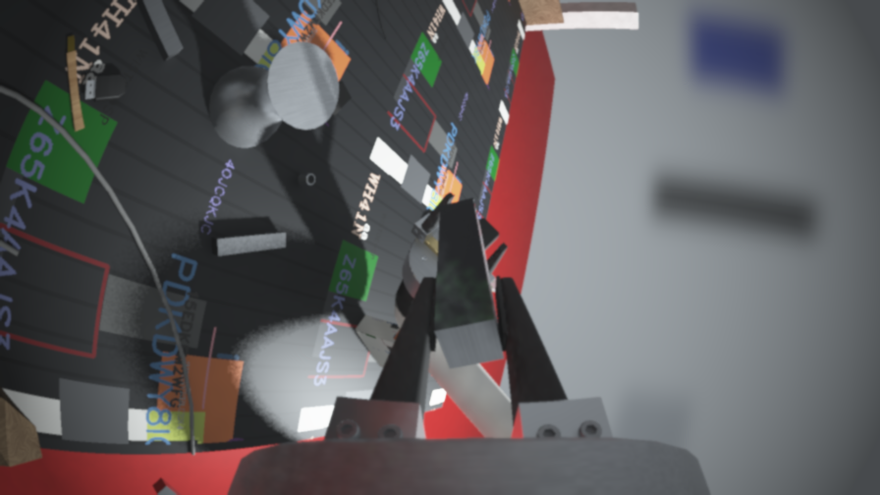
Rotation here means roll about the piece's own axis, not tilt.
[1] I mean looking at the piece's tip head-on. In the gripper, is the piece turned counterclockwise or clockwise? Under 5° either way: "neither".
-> Clockwise

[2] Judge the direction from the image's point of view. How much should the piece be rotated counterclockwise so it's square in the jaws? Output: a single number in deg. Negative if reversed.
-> -13

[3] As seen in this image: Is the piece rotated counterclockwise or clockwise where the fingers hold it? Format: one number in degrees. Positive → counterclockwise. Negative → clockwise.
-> 13
